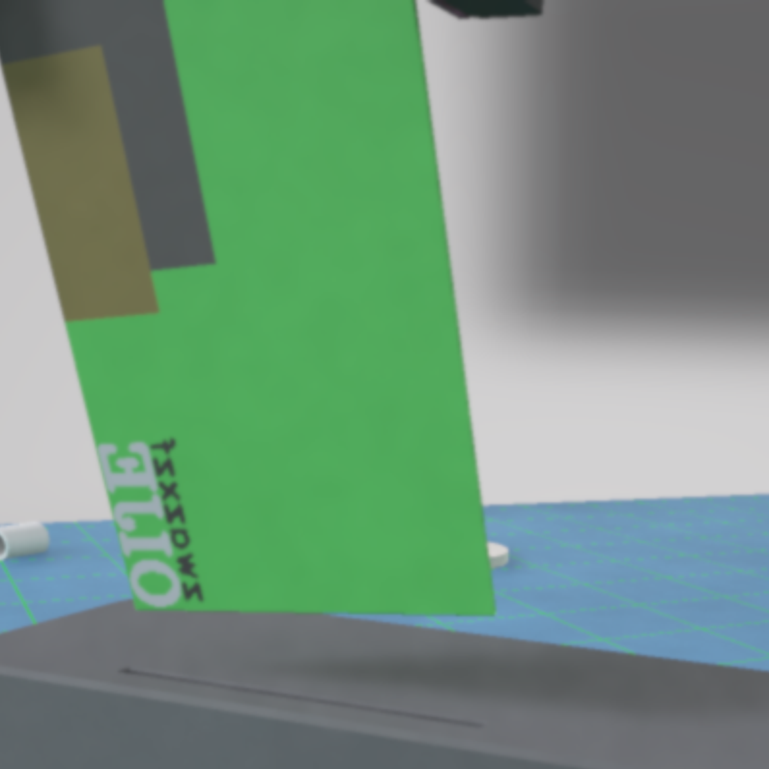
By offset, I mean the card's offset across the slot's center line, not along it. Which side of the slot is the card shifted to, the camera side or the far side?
The camera side, 2.6 mm.
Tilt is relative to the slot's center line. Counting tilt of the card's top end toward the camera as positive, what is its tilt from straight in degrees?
2°
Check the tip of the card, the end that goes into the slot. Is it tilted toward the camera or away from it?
Away from it
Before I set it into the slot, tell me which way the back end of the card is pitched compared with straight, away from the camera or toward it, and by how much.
Toward the camera by 2°
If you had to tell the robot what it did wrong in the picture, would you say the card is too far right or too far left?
I'd say it's too far right.
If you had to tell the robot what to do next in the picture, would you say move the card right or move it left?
I'd say move it left.
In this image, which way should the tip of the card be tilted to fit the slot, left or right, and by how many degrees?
Left, 8 degrees
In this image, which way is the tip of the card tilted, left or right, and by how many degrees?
Right, 8 degrees
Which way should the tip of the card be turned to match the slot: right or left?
Left
